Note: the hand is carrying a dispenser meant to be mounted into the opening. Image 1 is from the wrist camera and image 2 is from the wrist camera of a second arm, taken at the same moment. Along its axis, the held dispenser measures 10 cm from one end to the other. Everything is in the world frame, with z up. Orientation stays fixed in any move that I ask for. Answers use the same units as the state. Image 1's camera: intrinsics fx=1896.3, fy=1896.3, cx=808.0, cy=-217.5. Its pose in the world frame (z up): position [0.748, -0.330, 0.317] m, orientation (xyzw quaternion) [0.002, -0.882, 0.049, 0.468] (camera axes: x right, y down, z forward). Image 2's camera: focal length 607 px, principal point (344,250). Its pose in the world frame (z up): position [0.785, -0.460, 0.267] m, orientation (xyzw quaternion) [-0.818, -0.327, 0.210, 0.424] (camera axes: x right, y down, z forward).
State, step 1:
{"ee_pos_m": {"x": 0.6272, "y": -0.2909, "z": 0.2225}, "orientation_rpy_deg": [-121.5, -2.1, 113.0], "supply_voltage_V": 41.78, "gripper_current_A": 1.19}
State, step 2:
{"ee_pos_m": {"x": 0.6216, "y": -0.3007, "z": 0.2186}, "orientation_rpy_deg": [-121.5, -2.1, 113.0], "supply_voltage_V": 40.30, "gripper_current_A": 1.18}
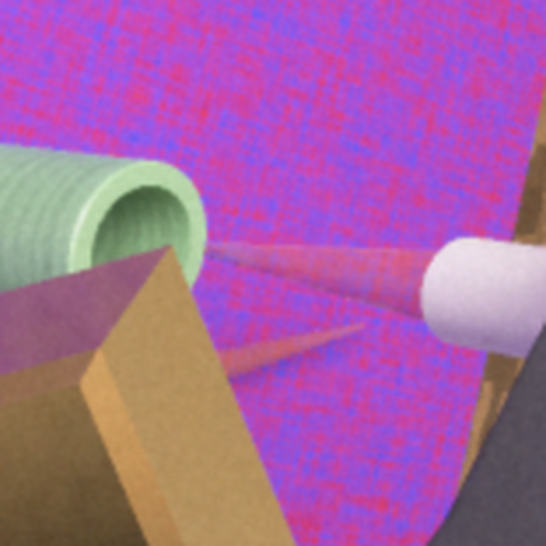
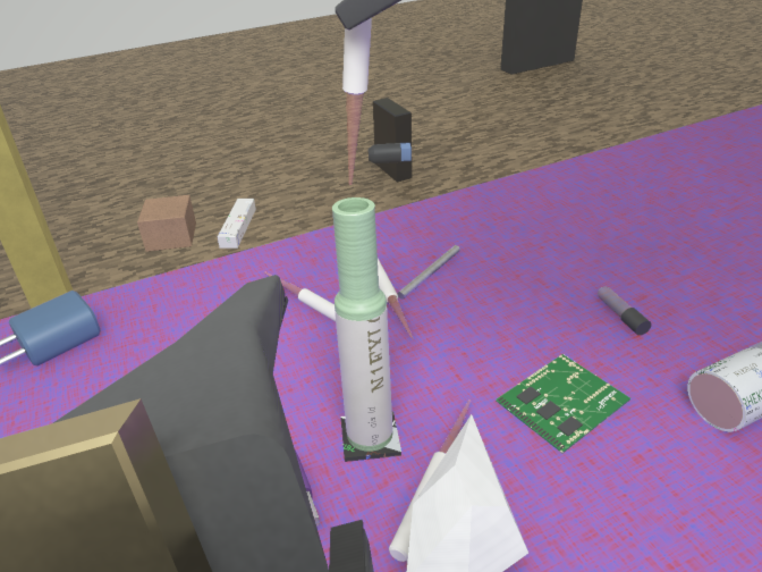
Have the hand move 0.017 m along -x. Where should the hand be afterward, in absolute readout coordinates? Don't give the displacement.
{"x": 0.6046, "y": -0.3007, "z": 0.2186}
